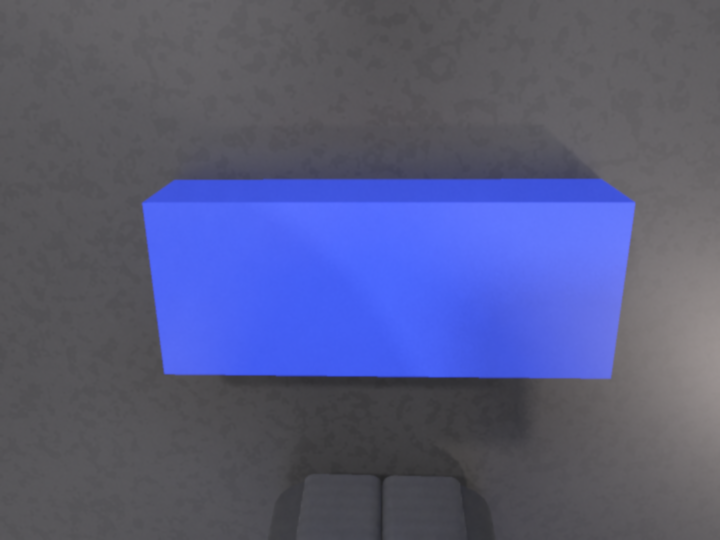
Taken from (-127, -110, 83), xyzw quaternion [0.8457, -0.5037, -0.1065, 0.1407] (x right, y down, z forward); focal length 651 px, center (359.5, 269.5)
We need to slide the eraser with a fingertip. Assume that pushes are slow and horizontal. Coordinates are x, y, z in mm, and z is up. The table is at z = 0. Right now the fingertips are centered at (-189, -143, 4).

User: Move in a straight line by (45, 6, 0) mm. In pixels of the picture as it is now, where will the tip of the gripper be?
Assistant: (512, 265)

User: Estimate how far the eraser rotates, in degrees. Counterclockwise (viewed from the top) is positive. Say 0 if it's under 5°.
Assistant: 27
